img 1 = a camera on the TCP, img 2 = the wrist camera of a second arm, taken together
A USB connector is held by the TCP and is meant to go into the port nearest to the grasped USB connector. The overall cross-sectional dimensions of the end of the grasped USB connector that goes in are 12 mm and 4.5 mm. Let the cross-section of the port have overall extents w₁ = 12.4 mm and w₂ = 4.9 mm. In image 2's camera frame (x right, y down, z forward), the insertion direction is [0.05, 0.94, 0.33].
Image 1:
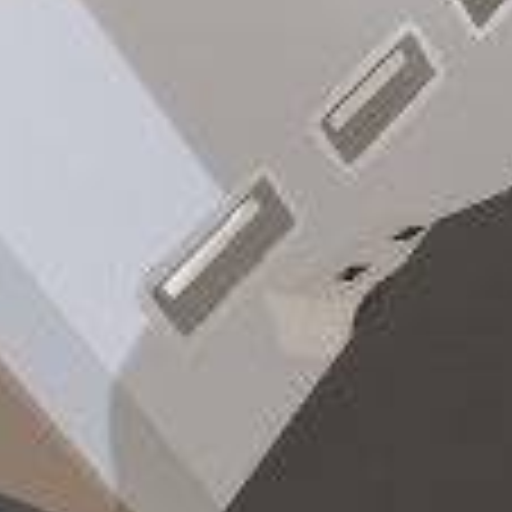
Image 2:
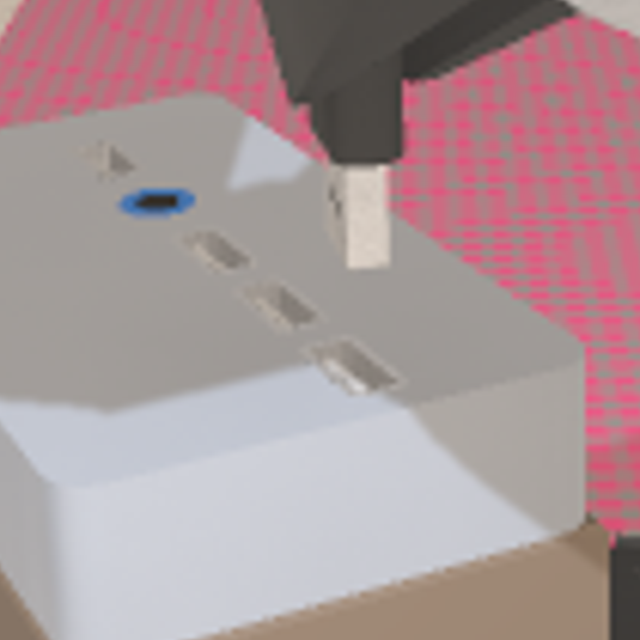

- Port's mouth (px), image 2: (352, 366)
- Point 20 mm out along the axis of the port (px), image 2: (346, 192)

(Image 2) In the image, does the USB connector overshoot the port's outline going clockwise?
Yes.
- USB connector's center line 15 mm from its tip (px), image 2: (354, 114)
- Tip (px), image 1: (336, 278)

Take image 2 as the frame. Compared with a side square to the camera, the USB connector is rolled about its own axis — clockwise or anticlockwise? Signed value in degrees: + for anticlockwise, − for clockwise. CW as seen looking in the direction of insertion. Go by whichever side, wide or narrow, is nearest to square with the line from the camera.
10

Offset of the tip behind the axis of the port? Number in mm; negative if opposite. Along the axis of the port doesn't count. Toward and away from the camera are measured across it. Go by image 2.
0
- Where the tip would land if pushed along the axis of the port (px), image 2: (361, 364)
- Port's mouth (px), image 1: (225, 255)
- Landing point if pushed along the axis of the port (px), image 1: (232, 266)
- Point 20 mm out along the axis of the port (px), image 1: (390, 271)
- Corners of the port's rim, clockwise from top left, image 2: (307, 349), (347, 340), (399, 383), (358, 393)
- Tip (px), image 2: (357, 250)
